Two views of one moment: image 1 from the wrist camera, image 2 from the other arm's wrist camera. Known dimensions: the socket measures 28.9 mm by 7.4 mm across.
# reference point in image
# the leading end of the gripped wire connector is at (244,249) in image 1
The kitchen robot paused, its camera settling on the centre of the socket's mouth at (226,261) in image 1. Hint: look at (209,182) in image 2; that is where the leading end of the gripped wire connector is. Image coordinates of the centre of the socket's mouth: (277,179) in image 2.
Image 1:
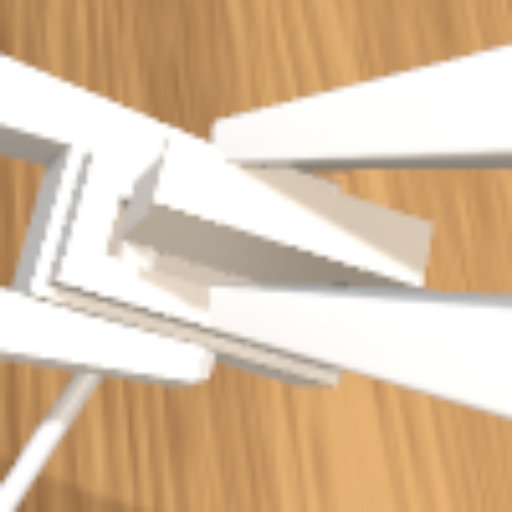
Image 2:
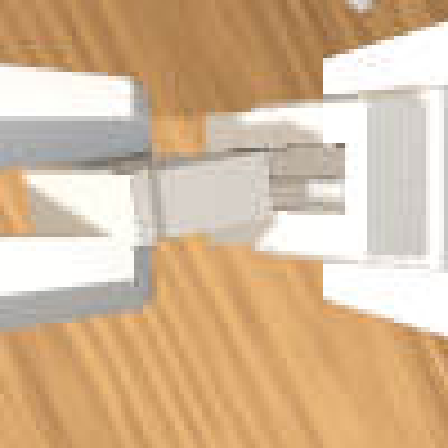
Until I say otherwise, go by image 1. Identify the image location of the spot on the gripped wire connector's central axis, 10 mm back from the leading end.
(275,227)
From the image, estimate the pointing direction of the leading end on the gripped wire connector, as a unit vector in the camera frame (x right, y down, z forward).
[-0.22, 0.23, 0.95]
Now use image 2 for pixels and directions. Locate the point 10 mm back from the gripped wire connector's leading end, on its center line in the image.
(128,197)
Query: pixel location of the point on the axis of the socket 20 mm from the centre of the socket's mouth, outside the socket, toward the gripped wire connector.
(115,179)
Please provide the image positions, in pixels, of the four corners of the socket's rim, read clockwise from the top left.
(221,149), (343,144), (343,214), (221,208)
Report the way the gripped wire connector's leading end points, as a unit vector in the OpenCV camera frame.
[0.89, -0.16, 0.43]
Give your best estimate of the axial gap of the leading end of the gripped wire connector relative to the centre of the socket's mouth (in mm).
9.2
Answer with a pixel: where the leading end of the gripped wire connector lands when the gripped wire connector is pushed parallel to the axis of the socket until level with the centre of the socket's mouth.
(282,182)
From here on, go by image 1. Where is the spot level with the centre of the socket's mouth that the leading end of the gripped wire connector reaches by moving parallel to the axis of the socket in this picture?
(219,255)
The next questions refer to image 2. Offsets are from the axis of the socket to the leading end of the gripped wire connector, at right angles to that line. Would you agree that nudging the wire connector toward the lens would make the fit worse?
Yes
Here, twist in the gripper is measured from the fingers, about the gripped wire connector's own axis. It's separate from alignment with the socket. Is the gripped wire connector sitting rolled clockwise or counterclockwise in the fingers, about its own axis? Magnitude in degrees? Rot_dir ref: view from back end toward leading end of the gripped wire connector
17° clockwise
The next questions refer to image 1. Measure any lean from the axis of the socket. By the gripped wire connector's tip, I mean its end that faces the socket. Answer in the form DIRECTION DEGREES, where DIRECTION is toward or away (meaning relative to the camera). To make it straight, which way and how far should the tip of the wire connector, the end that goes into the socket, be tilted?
away 4
